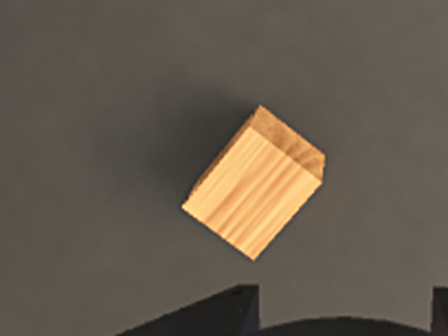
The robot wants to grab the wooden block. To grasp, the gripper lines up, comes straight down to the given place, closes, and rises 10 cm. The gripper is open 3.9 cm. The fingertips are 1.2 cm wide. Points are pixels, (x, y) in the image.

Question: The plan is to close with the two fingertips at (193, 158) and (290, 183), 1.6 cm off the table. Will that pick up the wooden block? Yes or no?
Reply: No
